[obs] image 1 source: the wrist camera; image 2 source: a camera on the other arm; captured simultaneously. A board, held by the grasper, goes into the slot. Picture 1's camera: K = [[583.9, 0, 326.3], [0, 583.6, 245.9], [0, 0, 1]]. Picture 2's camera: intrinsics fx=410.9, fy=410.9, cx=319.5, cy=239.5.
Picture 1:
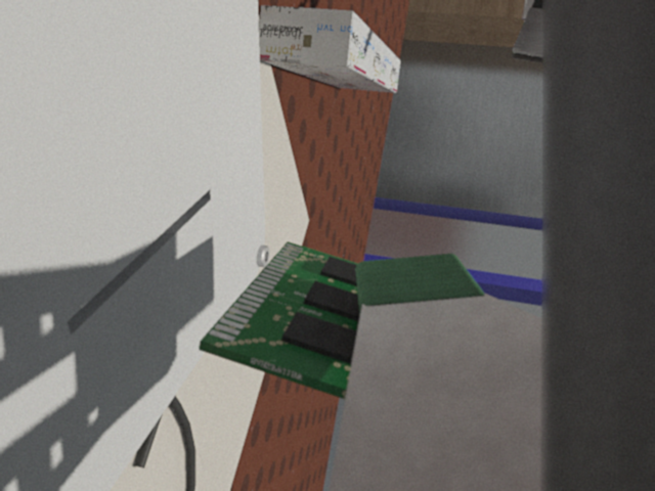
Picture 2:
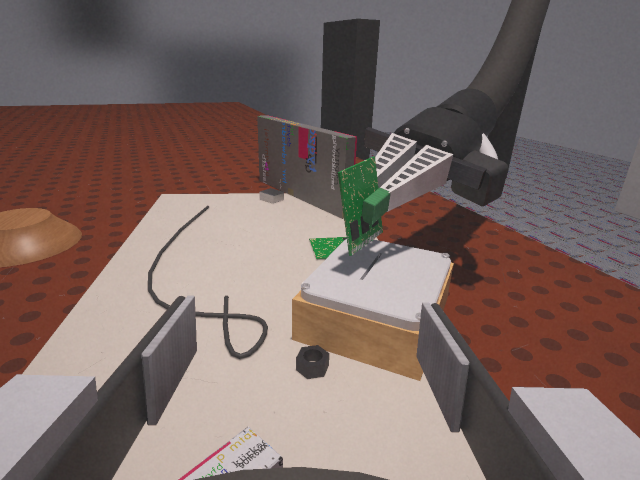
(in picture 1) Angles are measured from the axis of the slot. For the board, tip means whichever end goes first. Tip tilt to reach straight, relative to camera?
7° away from the camera.
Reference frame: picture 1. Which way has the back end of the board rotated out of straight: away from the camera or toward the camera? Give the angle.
Away from the camera, 7°
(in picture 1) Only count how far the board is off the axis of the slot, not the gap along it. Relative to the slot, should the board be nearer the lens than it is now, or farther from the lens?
Nearer
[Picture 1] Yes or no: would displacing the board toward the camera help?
Yes
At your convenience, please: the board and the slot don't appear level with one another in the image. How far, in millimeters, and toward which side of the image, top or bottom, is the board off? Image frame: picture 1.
Toward the bottom, 3.4 mm
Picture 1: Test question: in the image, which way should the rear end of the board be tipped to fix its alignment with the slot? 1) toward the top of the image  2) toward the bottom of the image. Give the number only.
1
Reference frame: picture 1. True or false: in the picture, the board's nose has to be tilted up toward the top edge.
False
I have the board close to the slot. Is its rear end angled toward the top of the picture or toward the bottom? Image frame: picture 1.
Bottom
